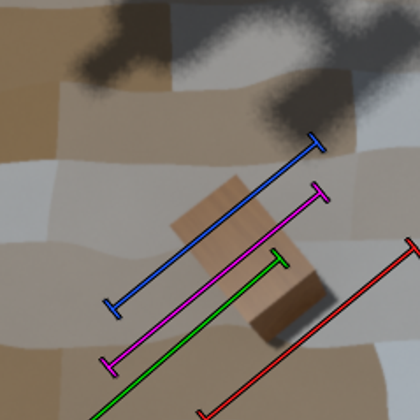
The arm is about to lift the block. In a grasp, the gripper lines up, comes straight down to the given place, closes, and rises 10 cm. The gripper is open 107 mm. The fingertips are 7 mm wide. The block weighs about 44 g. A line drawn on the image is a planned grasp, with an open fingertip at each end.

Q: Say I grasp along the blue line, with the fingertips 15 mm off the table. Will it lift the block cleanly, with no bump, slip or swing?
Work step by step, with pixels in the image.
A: Open fingertips: (112, 309) and (316, 142)
Way in: clear.
The fingers overlap it by 32 mm from their tips.
Width at the pads: 31 mm
Once gripped, the pads press on it head-on.
Weight: about 44 g
Center of mass: (251, 261), 24 mm horizontally from the middle of where it's gripped
The pads can hold that.
Answer: Yes
